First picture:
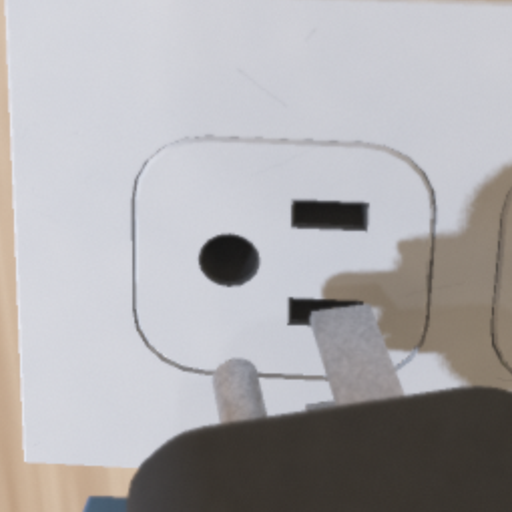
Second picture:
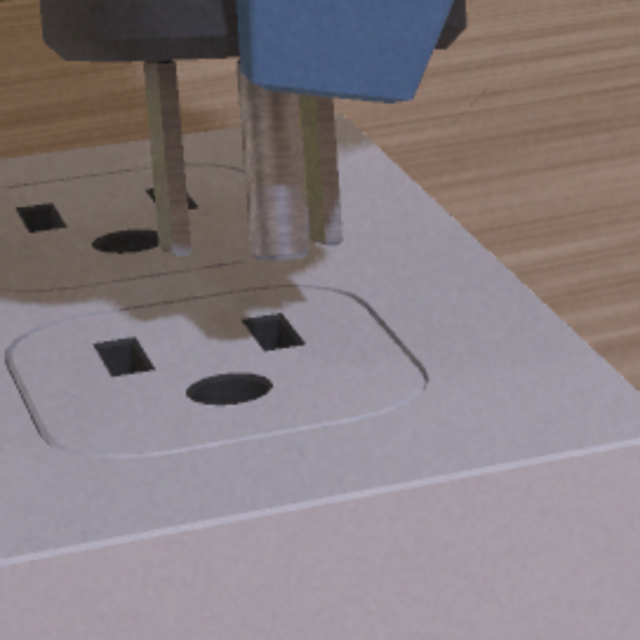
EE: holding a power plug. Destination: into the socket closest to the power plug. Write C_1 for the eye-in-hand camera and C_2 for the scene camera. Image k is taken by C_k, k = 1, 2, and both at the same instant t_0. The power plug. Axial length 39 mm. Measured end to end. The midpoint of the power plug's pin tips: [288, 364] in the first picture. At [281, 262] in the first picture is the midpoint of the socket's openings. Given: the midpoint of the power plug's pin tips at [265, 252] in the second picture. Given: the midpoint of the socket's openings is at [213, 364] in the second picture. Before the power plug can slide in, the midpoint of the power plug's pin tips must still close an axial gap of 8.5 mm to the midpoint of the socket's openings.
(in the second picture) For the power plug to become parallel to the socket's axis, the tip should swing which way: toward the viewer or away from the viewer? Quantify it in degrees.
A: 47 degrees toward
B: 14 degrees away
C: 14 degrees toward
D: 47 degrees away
B

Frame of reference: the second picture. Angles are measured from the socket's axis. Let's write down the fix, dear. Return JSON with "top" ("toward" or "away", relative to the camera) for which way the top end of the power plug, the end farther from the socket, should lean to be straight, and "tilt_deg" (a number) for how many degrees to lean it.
{"top": "toward", "tilt_deg": 14}

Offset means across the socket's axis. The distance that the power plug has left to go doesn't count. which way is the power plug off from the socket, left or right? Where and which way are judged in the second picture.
right

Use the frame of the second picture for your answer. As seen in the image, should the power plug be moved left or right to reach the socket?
Left

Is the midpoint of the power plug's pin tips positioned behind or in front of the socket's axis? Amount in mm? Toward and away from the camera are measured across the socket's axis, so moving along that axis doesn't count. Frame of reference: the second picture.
Behind, 2.0 mm

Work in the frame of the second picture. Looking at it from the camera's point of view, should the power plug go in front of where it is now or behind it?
front

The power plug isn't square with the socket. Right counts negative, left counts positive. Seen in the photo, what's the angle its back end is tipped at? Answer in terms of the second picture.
-2°

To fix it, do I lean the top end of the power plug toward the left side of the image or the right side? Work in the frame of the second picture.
Left side
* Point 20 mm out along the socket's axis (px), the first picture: [280, 411]
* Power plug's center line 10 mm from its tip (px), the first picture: [312, 452]
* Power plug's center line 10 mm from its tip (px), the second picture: [255, 129]
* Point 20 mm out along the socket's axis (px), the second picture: [184, 129]
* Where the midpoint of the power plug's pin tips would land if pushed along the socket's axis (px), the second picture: [275, 349]
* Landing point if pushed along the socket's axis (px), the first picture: [288, 304]
